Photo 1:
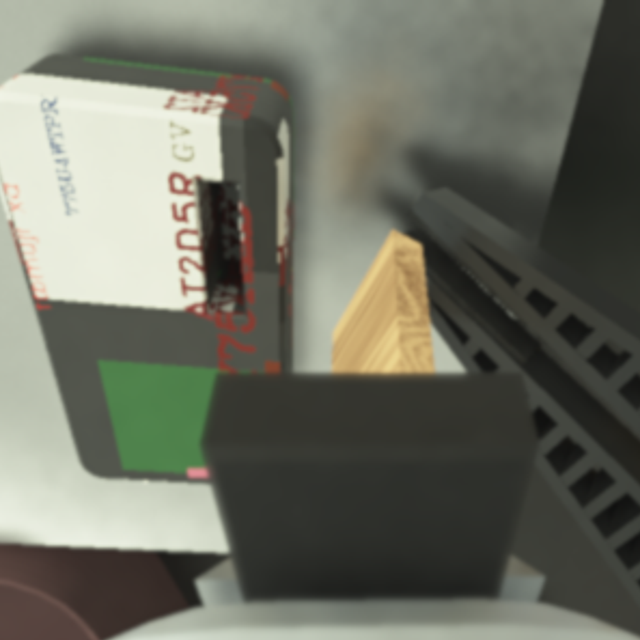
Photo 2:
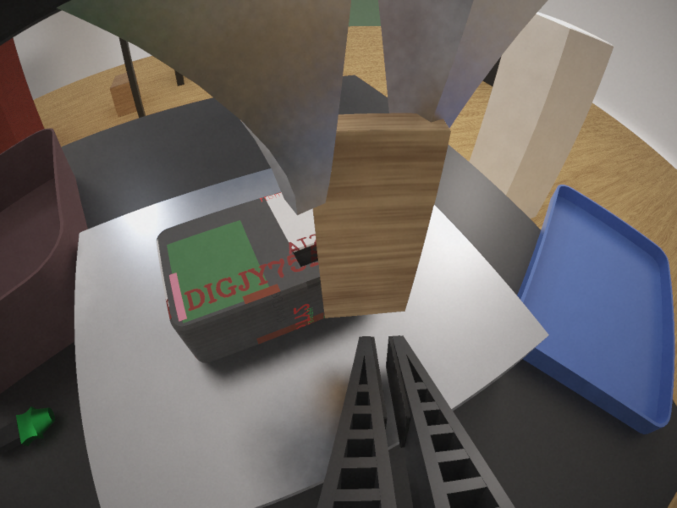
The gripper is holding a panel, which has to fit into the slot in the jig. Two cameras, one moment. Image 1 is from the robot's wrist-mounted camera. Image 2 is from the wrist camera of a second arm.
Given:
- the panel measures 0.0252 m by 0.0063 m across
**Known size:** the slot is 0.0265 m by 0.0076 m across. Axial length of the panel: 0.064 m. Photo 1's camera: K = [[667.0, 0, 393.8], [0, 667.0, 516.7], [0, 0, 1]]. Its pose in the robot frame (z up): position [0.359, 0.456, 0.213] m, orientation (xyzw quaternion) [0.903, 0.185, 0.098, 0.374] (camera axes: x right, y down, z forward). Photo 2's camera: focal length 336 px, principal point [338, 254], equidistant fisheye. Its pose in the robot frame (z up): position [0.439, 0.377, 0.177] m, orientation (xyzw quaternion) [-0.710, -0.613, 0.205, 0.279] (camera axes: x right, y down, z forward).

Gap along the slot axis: 4.2 mm
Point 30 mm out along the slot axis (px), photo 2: [332, 183]
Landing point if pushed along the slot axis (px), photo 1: [374, 280]
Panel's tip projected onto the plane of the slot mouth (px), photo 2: [362, 313]
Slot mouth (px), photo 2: [329, 247]
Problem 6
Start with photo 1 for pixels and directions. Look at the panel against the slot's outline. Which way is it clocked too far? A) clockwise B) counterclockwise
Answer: A
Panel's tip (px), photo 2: [364, 306]
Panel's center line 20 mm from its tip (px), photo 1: [376, 350]
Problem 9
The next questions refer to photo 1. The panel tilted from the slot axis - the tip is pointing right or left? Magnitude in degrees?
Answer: 0°
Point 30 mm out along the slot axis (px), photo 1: [196, 332]
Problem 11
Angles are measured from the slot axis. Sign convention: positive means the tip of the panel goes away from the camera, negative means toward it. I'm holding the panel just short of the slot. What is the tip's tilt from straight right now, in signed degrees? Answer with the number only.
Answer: -5
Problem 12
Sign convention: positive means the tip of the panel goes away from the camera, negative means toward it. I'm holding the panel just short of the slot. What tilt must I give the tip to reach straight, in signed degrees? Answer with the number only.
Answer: 5
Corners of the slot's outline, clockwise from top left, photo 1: [195, 180], [237, 184], [244, 316], [207, 313]
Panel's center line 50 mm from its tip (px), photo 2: [374, 181]
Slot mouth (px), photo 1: [221, 253]
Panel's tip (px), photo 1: [375, 290]
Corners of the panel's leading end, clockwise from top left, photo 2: [324, 300], [401, 294], [405, 311], [325, 318]
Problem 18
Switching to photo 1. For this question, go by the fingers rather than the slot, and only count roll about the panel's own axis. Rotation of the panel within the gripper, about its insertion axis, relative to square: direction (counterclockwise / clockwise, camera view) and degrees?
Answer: clockwise, 28°
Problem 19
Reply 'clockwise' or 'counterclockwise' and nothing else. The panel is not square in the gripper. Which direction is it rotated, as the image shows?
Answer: clockwise
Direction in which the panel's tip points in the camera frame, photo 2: [0.02, 0.62, 0.78]
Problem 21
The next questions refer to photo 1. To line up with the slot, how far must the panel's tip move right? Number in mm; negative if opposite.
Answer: -30.5
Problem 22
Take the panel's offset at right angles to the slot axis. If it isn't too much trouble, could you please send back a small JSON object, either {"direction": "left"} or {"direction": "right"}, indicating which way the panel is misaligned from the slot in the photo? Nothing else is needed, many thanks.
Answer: {"direction": "right"}
